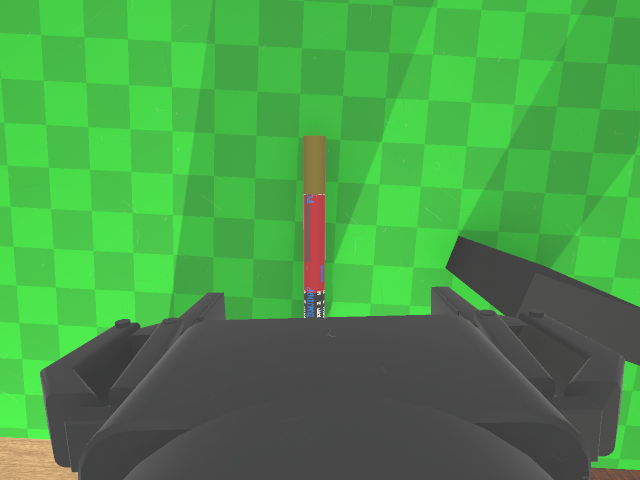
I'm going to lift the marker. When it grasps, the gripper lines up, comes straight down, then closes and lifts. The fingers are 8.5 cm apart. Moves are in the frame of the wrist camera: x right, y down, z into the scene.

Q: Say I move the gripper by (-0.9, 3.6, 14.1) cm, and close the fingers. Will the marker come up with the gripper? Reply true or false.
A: true

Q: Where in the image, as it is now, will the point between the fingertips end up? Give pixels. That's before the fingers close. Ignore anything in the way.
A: (312, 323)

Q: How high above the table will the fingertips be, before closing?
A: 0.6 cm
